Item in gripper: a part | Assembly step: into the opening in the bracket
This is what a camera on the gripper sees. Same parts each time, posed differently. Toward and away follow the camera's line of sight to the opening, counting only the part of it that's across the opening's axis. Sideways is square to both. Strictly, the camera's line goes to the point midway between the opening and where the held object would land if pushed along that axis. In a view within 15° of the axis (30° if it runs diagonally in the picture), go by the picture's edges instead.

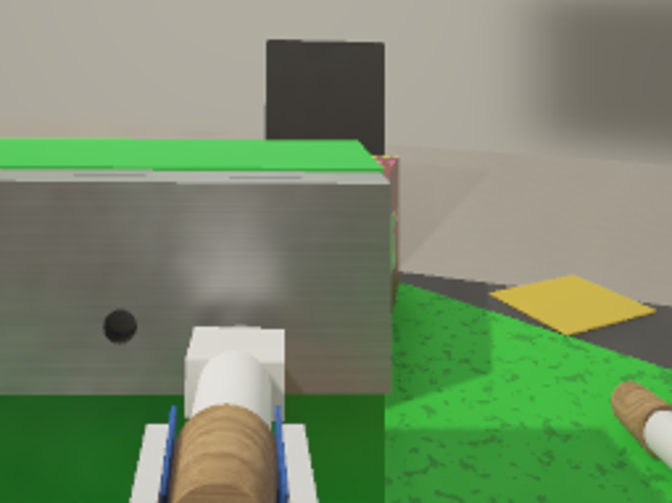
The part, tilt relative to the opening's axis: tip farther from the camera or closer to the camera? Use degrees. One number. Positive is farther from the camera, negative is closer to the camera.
2
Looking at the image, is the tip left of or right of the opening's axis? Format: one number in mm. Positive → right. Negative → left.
28.4

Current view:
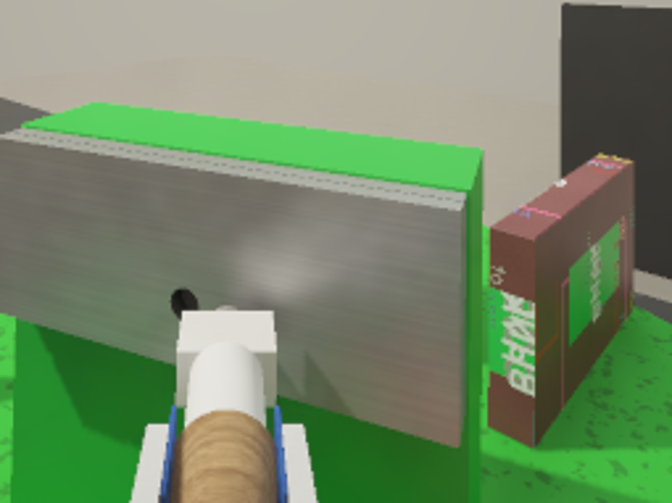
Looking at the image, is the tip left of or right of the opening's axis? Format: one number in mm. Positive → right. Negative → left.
9.6
